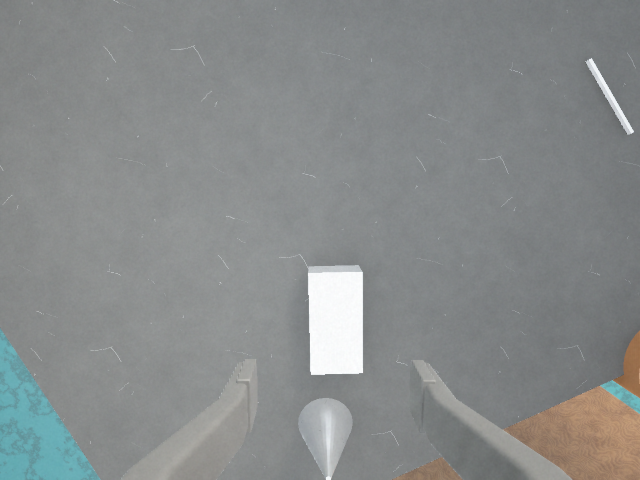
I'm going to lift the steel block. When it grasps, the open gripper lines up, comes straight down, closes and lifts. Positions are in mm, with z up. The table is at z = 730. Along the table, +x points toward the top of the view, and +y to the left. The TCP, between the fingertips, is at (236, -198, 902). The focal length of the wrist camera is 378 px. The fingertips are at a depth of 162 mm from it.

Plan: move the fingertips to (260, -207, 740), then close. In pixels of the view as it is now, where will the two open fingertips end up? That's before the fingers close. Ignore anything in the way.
(295, 254) and (372, 255)

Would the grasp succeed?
No.

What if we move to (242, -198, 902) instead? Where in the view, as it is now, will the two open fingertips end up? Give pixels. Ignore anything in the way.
(257, 369) and (409, 370)

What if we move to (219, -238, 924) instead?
(355, 453) and (525, 453)
